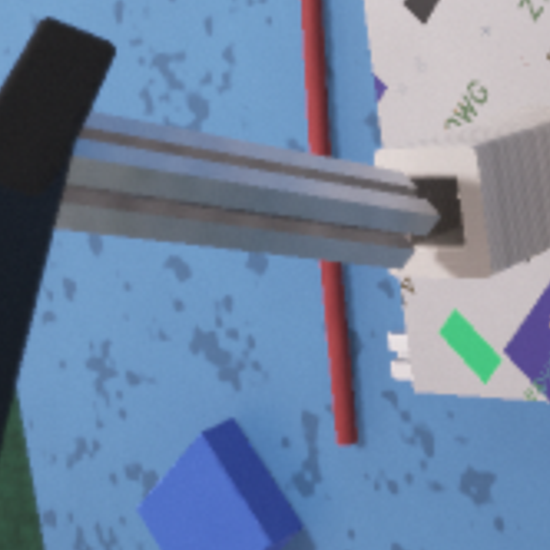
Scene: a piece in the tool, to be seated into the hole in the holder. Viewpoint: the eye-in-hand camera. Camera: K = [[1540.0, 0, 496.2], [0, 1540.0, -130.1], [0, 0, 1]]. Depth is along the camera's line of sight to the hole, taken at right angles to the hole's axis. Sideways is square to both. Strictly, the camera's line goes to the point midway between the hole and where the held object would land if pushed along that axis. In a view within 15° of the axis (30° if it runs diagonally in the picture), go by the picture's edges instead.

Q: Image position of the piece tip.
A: [402, 220]
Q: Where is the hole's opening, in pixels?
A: [431, 212]
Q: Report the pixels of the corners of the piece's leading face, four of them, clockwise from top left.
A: [403, 171], [441, 216], [402, 269], [365, 223]
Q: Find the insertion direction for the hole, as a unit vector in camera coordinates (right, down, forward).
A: [0.56, -0.04, 0.82]
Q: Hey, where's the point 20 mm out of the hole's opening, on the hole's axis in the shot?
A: [344, 244]
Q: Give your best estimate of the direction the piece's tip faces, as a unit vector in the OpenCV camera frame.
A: [0.58, 0.27, 0.77]
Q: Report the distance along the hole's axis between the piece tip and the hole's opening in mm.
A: 5.0 mm
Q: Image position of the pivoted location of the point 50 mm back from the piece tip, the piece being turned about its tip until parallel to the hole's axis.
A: [147, 314]
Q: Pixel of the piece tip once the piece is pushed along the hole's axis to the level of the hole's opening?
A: [423, 212]
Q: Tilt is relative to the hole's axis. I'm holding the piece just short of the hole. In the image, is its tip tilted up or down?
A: Down
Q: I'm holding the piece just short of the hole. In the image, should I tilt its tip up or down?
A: Up
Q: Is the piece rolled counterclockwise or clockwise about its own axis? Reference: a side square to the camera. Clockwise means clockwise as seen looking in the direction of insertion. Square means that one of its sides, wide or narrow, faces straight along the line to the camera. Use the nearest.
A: clockwise
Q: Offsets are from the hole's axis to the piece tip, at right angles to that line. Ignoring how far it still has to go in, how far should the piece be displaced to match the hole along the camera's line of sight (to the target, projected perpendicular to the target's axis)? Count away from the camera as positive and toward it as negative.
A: -1.4 mm
